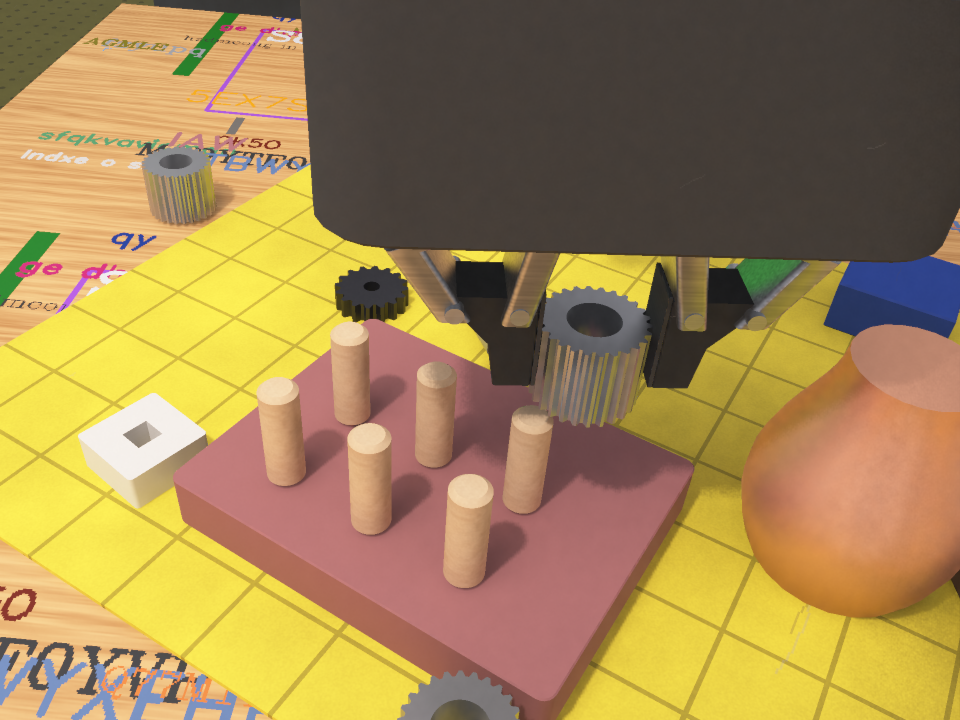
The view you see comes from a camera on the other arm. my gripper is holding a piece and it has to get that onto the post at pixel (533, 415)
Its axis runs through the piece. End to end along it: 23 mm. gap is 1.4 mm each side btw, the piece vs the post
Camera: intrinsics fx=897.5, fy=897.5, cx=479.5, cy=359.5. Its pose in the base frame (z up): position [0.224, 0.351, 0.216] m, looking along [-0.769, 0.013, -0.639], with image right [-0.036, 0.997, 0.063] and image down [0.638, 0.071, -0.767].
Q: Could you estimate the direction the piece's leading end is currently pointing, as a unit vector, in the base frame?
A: [0.00, 0.00, -1.00]
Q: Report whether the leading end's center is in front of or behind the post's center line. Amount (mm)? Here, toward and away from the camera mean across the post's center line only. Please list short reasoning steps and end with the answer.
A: Leading end at [582, 389], post at [533, 415]
Gap along the axis ≈ 7.6 mm
Pushed straight on, it lands at [578, 410]
Its miss has a component of 12.7 px away from the viewer
Scale that way ≈ 2.52 px/mm
Offset = 12.7 / 2.52 = 5.0 mm
Answer: 5.0 mm behind
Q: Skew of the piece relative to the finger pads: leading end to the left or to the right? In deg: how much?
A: 0°
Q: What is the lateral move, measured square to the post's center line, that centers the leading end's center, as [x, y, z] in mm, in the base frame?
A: [3.4, -12.2, 0.0]
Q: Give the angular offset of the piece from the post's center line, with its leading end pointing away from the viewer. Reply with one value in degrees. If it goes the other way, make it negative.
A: 0
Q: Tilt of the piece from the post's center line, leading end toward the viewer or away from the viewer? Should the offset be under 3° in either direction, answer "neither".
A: neither
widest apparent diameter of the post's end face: 31 px
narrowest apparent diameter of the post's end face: 21 px
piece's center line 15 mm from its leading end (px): [590, 345]
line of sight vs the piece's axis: 49°
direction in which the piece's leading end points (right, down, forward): [-0.06, 0.77, 0.64]
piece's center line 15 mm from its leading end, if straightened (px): [590, 345]
